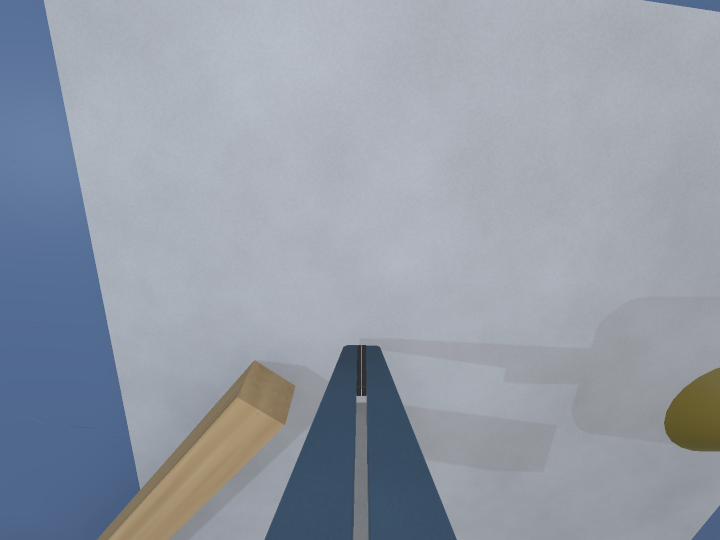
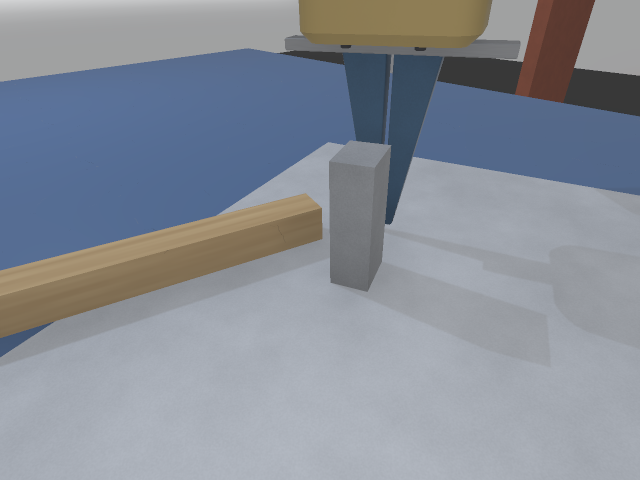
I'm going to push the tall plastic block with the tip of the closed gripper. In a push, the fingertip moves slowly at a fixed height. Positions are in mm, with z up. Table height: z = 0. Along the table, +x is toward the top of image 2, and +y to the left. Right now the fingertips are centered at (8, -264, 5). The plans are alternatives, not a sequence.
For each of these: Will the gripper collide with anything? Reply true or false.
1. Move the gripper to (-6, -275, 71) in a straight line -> false
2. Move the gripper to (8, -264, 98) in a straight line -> false
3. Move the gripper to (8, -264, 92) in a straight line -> false
